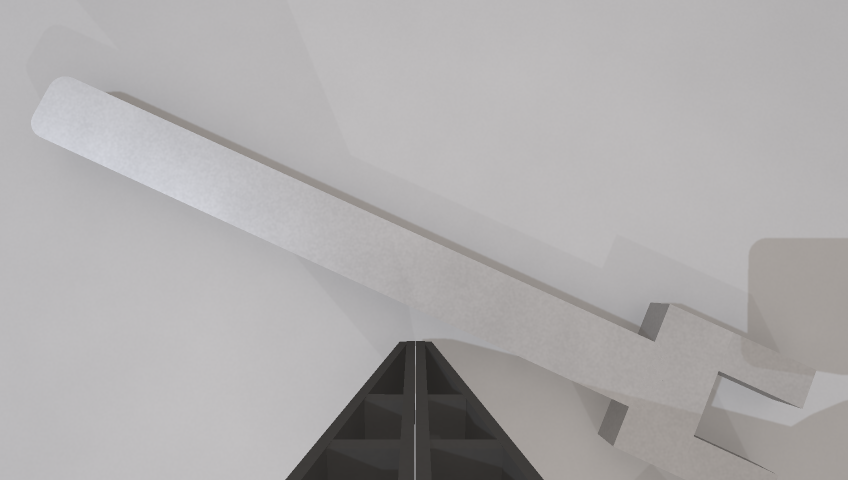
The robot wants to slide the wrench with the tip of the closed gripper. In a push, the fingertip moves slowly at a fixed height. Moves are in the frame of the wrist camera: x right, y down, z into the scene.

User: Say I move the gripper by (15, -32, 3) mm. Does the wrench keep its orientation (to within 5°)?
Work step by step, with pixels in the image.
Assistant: The push goes from (415, 366) to (479, 228).
In the image, it goes mostly up.
The center of mass is at (441, 283).
The push's line passes right of the center of mass.
Pushing up, right of the center of mass, turns it counterclockwise.
Answer: No.

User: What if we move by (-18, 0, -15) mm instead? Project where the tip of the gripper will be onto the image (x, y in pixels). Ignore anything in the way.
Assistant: (327, 385)
